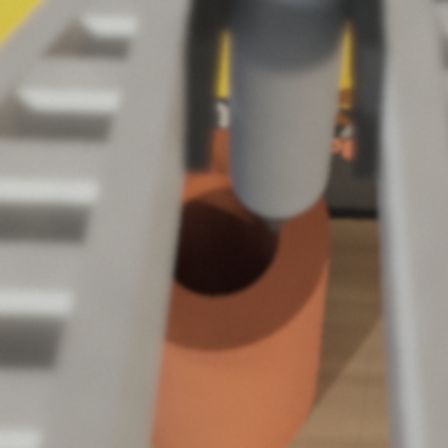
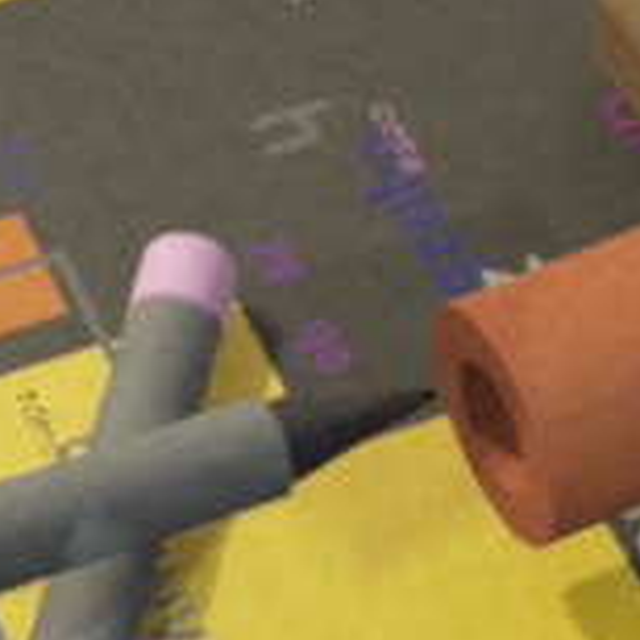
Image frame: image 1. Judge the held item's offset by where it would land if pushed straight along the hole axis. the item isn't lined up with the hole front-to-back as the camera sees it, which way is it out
forward, toward the camera
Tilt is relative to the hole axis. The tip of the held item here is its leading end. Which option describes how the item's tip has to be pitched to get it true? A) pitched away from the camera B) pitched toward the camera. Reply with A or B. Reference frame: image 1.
B
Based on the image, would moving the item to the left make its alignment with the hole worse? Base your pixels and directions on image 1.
No
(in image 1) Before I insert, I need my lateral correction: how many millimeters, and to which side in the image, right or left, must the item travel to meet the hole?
7.0 mm, left
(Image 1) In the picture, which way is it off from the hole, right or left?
right
